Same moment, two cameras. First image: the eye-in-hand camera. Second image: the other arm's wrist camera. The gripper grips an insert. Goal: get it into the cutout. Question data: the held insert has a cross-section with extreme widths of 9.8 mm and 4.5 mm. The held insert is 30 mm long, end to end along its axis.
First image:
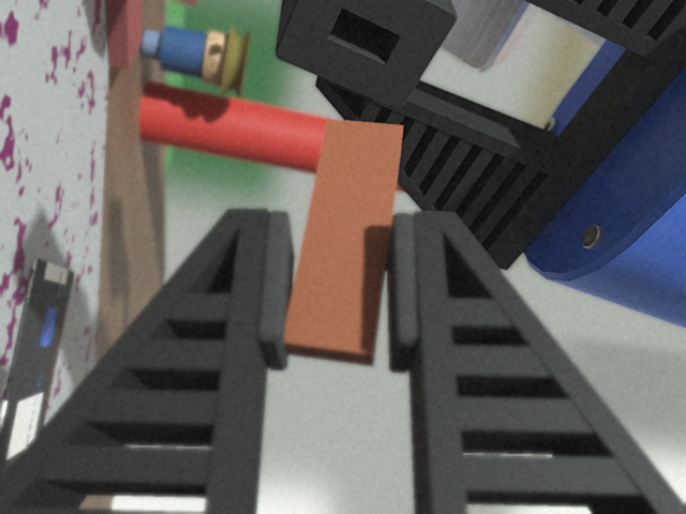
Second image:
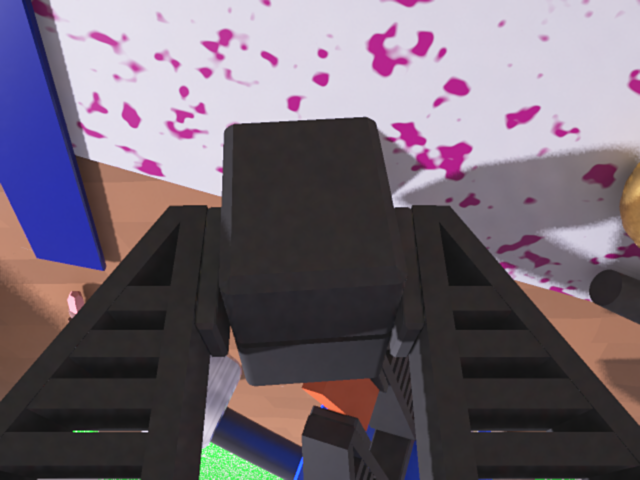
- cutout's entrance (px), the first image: (364, 37)
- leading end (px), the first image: (365, 133)
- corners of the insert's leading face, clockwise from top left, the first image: (327, 118), (403, 125), (401, 147), (329, 140)
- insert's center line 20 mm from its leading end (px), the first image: (342, 268)
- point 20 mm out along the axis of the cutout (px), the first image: (371, 102)
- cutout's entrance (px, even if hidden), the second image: (308, 305)
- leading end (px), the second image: (320, 366)
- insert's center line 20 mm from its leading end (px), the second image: (351, 395)
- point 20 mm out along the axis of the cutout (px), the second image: (309, 358)
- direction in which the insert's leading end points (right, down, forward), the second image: [-0.35, -0.50, -0.79]
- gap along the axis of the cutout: 2.4 cm
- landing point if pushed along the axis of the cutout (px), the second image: (322, 304)
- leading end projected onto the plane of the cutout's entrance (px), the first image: (357, 48)
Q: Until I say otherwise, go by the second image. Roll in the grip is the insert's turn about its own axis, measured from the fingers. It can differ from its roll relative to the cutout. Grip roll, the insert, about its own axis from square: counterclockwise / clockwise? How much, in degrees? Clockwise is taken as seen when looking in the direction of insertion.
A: 2.7° counterclockwise
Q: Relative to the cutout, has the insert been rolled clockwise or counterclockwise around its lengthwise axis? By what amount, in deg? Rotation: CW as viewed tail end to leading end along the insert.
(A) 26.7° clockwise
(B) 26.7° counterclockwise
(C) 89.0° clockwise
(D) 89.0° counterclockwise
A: B
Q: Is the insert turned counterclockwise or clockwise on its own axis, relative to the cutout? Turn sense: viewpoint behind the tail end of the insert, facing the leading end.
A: counterclockwise
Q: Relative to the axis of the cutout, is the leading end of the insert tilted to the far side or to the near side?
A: near side
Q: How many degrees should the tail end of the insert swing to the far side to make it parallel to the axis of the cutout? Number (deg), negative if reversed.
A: -2.8
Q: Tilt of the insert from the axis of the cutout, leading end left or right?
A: left
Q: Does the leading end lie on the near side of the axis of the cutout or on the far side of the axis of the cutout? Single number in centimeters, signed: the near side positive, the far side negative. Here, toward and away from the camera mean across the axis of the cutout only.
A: 0.0
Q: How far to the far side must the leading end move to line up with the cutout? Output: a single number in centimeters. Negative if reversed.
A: 0.0
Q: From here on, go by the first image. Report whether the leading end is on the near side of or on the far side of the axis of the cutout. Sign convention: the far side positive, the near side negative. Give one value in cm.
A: 0.2
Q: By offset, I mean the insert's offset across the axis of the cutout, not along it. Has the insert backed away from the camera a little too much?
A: Yes
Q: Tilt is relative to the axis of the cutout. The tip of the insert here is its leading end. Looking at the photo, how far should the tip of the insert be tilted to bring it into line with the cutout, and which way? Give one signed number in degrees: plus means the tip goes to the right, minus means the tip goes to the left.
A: -11.6°
